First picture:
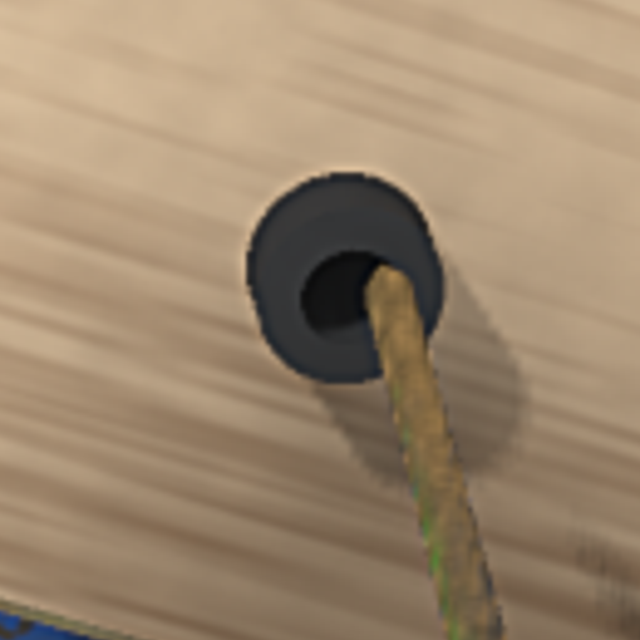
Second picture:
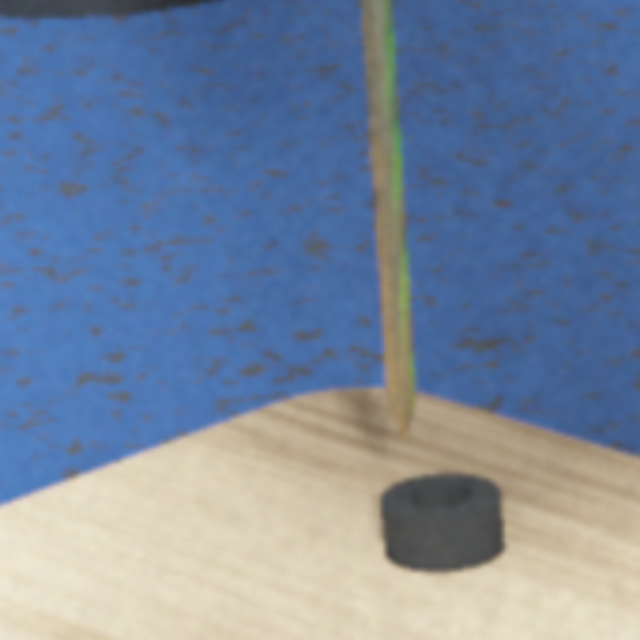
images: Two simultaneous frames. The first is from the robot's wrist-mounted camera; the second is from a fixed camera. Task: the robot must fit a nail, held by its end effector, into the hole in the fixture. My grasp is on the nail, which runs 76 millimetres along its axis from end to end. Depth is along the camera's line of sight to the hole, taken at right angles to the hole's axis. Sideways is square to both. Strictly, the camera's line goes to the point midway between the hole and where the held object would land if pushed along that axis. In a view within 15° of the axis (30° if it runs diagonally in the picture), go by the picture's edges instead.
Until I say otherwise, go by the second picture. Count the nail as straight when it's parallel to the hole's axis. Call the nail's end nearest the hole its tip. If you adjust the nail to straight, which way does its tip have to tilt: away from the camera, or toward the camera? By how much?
Toward the camera, 4 degrees
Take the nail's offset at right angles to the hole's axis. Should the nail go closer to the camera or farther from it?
Farther
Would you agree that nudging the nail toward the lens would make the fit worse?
Yes
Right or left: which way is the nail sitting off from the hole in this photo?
left
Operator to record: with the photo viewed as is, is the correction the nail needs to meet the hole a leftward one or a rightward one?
Rightward
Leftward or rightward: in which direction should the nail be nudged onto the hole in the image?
Rightward
